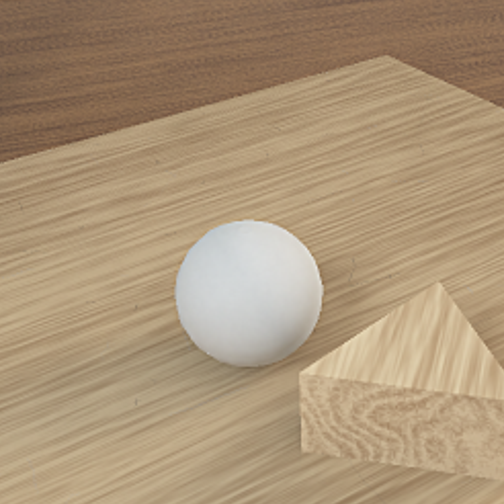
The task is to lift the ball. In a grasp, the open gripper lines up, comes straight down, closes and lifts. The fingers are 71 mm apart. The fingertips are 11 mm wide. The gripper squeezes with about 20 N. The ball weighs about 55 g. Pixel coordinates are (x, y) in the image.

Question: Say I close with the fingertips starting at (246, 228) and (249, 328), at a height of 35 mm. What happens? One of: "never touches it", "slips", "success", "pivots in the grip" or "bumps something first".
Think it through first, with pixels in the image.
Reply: Way in: clear.
The fingers overlap it by 21 mm from their tips.
Width at the pads: 53 mm
Once gripped, the pads press on it about 10° from head-on.
Weight: about 55 g
Center of mass: (249, 293), 0 mm horizontally from the middle of where it's gripped
The pads can hold that.
Answer: success
